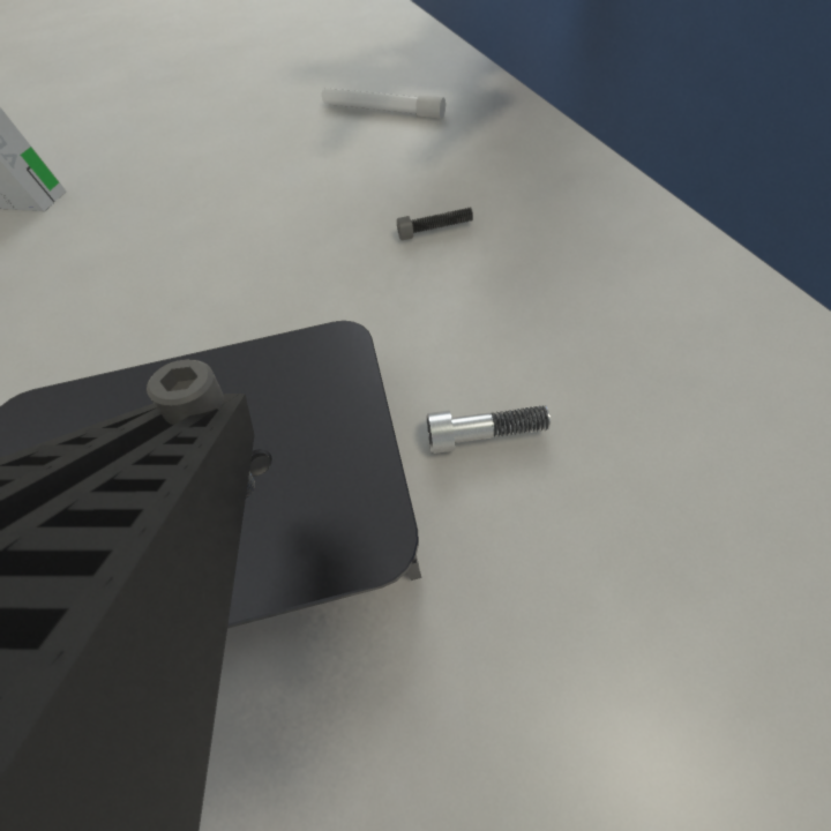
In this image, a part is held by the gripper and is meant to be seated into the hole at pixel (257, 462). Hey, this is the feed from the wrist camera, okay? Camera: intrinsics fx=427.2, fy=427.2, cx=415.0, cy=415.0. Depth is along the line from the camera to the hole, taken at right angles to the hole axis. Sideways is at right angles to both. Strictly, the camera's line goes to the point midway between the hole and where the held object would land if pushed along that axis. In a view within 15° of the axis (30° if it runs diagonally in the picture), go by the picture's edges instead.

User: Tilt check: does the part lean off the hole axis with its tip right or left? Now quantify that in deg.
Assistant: 9° left
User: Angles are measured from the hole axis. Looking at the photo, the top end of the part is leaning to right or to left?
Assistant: right
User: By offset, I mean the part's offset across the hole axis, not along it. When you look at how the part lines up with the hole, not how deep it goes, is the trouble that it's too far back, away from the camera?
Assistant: No
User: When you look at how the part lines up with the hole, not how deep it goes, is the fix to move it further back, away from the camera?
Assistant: Yes
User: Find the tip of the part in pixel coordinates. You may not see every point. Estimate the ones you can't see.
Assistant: (241, 488)
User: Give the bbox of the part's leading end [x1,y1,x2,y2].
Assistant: [226, 476, 255, 500]
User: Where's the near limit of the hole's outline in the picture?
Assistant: (264, 469)
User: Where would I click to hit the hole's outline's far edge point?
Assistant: (249, 455)
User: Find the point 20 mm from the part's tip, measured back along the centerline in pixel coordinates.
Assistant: (208, 431)
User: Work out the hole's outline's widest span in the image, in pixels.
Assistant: 26
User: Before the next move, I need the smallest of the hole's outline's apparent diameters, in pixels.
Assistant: 20
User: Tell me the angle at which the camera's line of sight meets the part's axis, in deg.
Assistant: 34
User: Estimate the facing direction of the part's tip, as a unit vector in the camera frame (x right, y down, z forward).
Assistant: [-0.04, 0.62, 0.78]
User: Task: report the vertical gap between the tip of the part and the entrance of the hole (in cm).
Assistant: 1.80
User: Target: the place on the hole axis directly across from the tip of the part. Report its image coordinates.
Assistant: (226, 428)
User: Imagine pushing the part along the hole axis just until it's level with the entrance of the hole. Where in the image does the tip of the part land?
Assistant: (272, 516)
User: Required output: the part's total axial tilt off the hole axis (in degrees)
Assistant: 9
